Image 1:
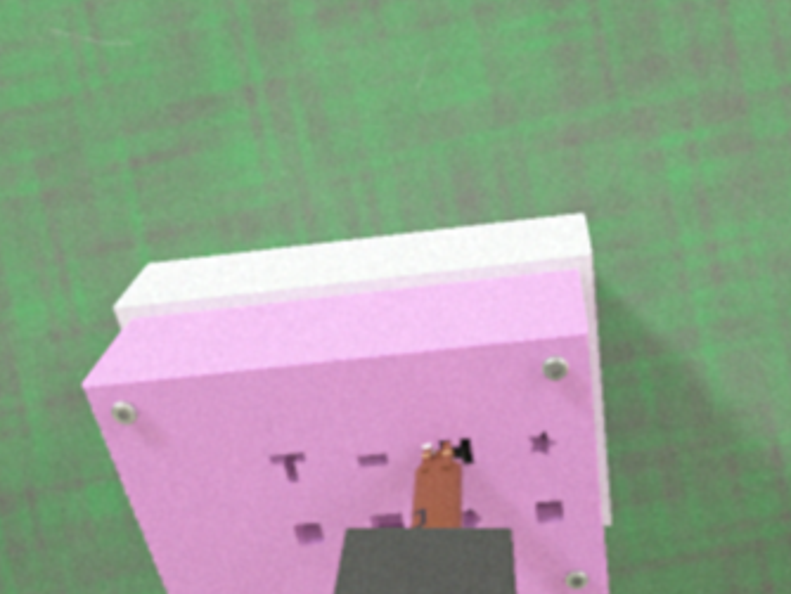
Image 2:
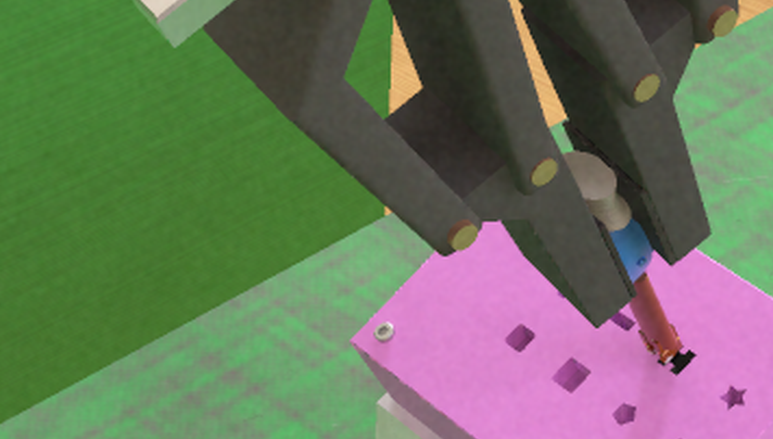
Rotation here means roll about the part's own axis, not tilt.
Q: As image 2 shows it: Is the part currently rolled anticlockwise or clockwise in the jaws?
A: anticlockwise
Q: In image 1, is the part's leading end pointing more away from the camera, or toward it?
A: away
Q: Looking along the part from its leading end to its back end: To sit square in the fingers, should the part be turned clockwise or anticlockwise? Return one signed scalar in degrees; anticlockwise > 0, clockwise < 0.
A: 9
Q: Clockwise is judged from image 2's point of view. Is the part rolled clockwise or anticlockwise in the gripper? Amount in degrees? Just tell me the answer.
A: anticlockwise, 9 deg
